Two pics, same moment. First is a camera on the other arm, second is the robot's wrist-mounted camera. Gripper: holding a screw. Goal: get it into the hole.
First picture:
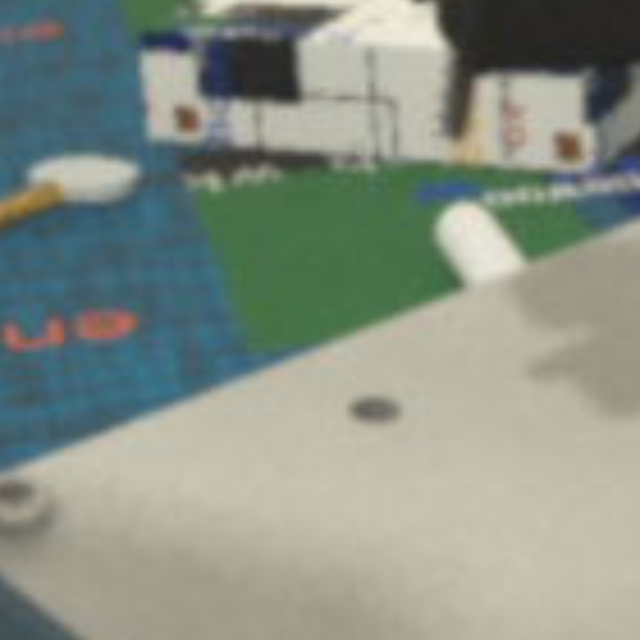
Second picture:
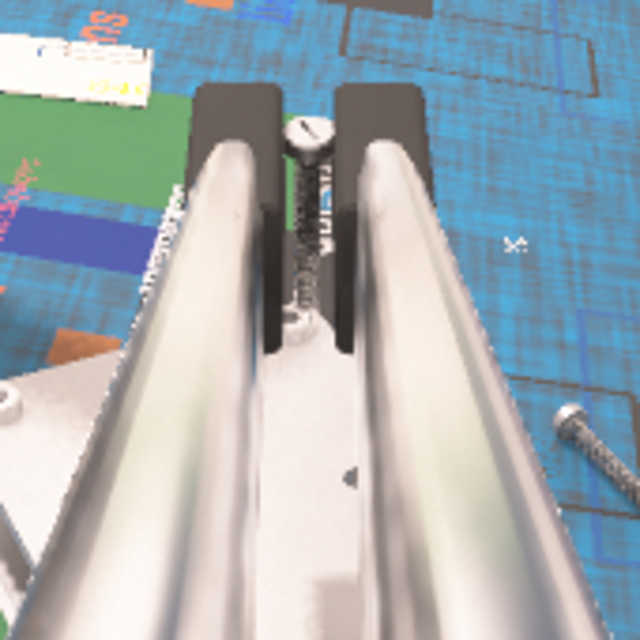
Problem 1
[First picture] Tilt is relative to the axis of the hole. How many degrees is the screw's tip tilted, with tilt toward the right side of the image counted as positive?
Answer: -7°
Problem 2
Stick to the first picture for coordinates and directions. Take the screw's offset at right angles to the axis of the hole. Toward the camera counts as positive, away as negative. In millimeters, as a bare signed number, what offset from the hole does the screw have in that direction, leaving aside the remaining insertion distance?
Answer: 5.5
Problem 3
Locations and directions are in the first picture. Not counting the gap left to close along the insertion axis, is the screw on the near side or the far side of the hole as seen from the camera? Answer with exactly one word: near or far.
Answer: near
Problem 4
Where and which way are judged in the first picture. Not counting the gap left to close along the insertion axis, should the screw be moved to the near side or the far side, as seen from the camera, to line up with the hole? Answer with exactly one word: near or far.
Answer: far
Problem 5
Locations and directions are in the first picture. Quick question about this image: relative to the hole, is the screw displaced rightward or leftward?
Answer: It's displaced rightward.
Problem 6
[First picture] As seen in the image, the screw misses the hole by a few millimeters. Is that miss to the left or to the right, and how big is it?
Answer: To the right, 4.8 mm
